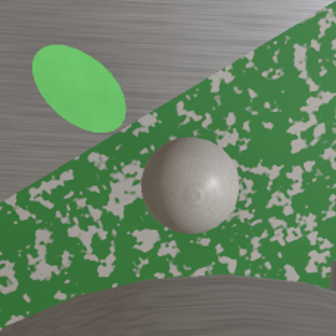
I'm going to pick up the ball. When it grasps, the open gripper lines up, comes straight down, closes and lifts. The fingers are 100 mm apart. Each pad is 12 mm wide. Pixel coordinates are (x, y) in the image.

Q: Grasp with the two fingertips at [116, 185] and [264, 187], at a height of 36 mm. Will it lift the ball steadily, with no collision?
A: Yes
